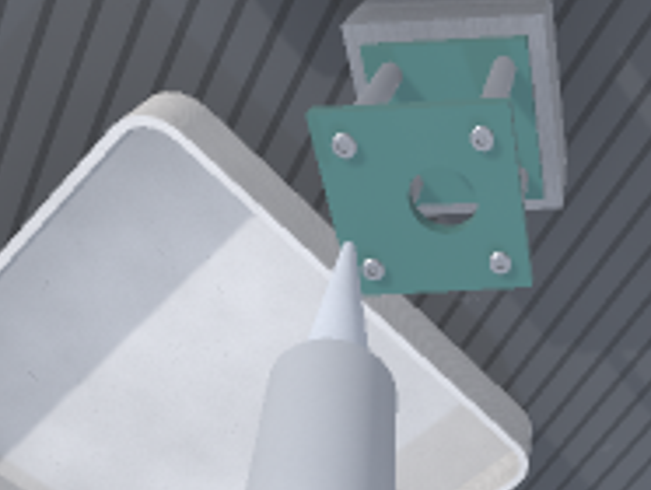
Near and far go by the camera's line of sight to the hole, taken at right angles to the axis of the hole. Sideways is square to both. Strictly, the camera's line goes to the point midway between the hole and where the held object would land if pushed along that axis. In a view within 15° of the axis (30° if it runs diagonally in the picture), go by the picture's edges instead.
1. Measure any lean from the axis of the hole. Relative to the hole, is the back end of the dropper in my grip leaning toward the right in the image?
Yes

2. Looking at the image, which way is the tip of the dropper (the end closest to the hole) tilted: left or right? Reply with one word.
left

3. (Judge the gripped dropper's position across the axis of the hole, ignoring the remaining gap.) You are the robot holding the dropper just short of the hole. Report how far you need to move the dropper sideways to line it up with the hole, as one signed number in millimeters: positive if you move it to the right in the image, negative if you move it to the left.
+11.5 mm

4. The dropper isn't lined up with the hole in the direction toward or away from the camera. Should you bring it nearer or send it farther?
Nearer

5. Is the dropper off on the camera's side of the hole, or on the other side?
the other side

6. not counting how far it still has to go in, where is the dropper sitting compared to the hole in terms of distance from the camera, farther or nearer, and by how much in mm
farther, 13.0 mm
